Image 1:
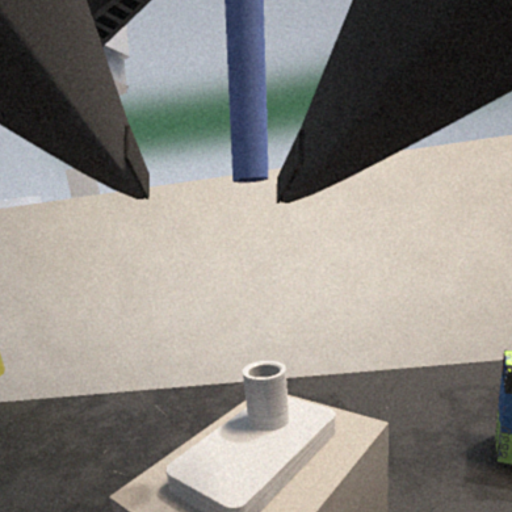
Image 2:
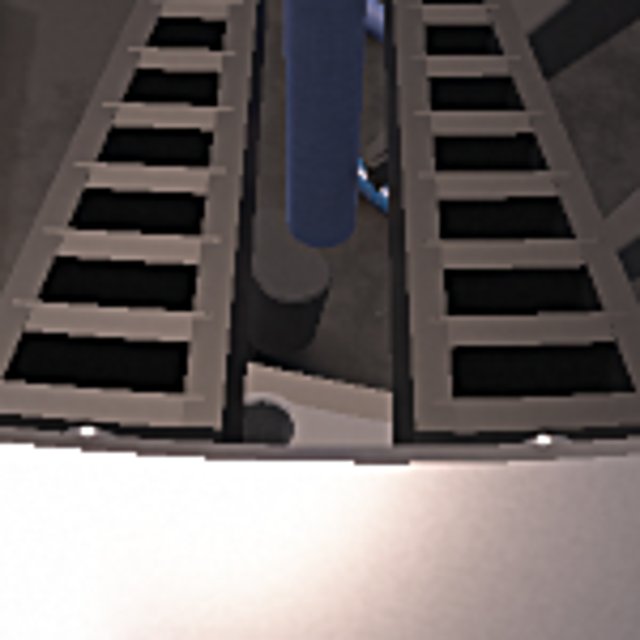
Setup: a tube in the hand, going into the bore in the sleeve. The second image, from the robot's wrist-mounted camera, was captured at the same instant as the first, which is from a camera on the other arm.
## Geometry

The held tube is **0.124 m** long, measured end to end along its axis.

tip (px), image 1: x=250, y=179
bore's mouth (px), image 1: x=263, y=369
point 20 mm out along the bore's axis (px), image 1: x=259, y=328
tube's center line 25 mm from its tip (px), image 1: x=248, y=110
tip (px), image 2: x=321, y=220
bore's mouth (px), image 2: x=264, y=425
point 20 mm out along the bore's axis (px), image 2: x=276, y=385
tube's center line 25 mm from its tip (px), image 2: x=322, y=141
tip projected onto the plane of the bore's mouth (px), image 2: x=266, y=416
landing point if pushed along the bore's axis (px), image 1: x=268, y=370
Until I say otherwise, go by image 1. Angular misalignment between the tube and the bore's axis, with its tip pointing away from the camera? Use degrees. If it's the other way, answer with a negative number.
-8
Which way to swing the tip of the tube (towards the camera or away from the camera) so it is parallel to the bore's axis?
away
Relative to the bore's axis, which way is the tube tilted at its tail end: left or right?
right
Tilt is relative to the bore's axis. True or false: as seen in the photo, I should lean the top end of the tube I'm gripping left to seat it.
True
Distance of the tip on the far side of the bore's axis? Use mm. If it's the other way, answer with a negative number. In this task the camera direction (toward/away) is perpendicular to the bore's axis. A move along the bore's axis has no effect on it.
-2
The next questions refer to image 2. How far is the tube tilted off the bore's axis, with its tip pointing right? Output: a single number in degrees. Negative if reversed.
9
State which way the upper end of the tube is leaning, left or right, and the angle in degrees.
Left, 9 degrees
